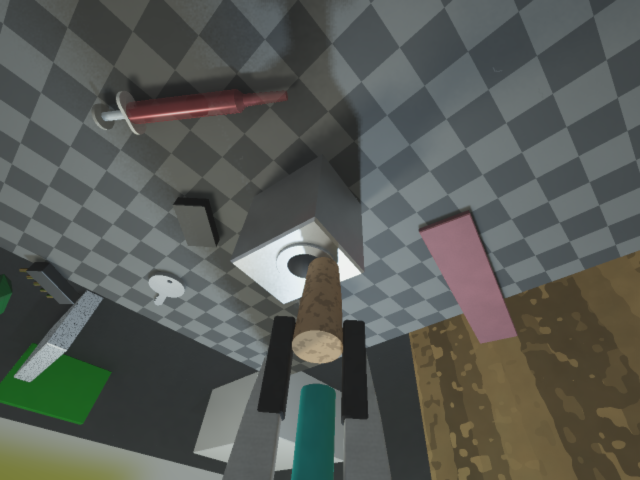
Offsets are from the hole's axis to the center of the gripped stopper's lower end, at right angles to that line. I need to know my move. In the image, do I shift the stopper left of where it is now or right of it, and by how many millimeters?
Left of it, 8 mm

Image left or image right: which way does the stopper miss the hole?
Image right

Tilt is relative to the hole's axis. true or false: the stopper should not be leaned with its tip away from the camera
true

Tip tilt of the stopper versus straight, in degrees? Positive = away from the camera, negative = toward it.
+9°
